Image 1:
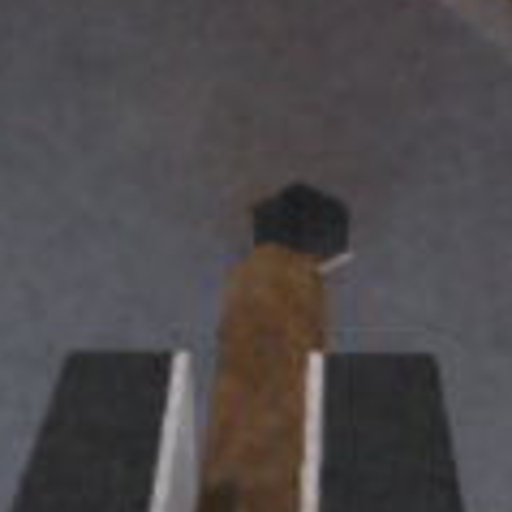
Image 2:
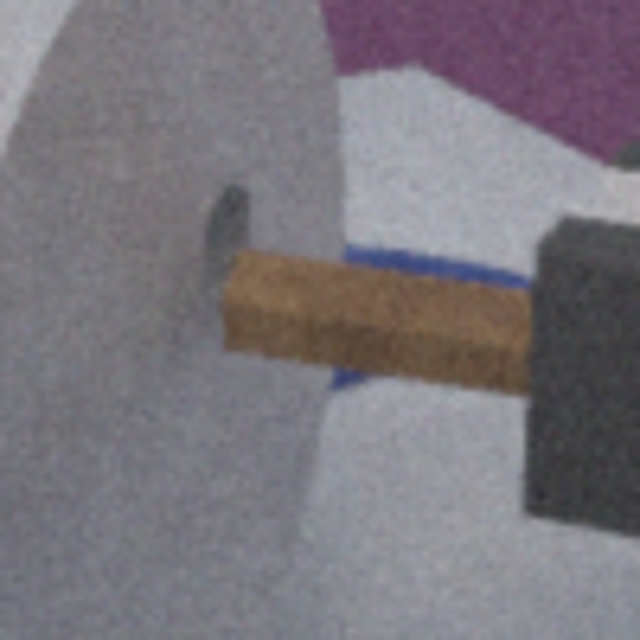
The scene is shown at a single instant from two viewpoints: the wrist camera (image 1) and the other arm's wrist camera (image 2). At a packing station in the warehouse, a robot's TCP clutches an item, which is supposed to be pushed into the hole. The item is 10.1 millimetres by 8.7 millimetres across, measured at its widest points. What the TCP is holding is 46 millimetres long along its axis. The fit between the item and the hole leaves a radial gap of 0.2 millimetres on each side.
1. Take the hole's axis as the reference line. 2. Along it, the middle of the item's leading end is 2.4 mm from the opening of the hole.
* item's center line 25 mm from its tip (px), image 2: [513, 341]
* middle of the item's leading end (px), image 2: [242, 300]
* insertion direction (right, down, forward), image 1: [0.08, -0.38, 0.92]
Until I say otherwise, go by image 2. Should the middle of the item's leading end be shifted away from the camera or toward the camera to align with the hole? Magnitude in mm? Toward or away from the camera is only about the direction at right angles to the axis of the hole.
away, 0.2 mm
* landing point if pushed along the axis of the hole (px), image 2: [217, 296]
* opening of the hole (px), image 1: [300, 231]
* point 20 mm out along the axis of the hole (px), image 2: [442, 271]
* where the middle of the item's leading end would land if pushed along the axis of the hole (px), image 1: [278, 273]
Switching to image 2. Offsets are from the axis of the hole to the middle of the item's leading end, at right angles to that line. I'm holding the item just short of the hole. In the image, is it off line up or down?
down
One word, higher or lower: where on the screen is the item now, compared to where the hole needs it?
lower
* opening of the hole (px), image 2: [227, 237]
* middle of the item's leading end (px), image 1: [277, 287]
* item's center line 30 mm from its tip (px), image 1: [258, 498]
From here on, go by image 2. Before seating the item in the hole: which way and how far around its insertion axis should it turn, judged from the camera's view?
clockwise 12°
